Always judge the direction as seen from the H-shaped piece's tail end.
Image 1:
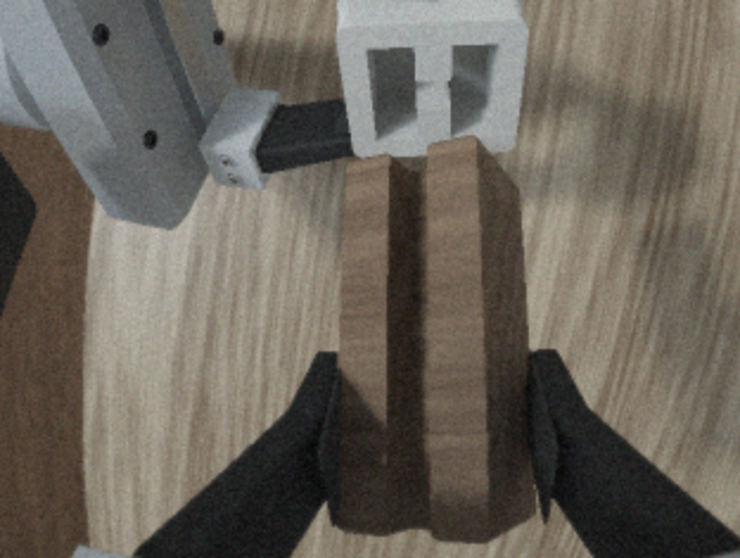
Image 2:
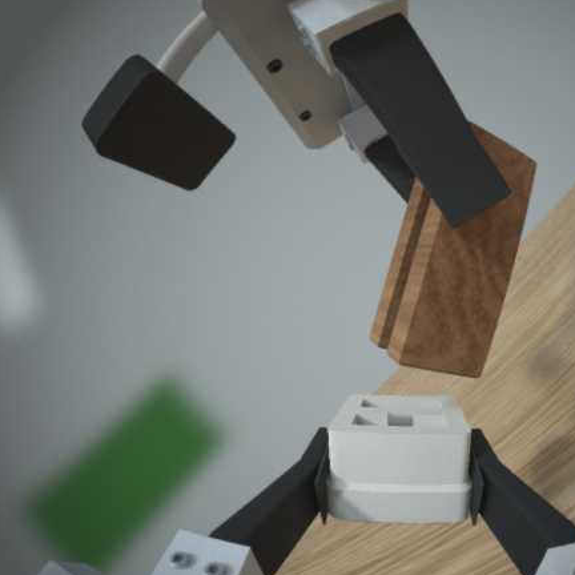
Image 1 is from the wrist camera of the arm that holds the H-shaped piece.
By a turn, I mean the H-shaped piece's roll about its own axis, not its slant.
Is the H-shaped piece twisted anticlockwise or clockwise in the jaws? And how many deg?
anticlockwise, 24°

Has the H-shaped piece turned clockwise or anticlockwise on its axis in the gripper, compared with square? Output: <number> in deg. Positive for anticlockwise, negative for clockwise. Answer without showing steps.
24

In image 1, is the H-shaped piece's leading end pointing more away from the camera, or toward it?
away
